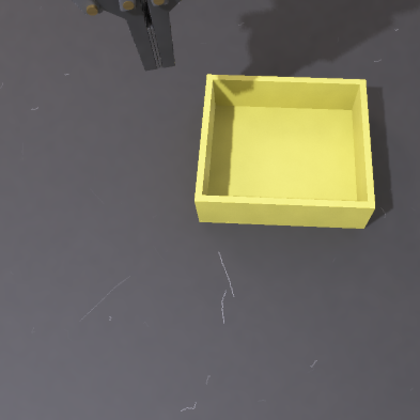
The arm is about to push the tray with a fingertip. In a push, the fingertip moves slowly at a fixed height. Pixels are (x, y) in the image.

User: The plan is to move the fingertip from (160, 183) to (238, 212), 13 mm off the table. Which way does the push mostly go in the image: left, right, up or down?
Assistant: right

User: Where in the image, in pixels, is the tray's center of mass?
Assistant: (283, 153)

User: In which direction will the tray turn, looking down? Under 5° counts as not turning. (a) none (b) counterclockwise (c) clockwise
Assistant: b
